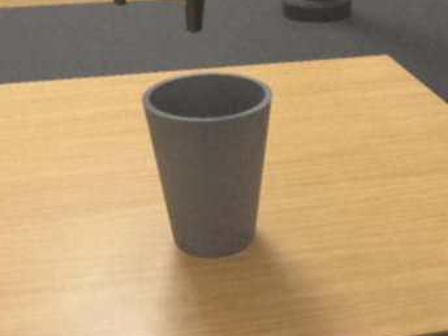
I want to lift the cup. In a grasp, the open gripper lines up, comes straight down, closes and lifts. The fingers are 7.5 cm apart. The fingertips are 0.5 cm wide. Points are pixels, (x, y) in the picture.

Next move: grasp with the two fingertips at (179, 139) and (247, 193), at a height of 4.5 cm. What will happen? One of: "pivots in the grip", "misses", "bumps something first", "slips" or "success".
success
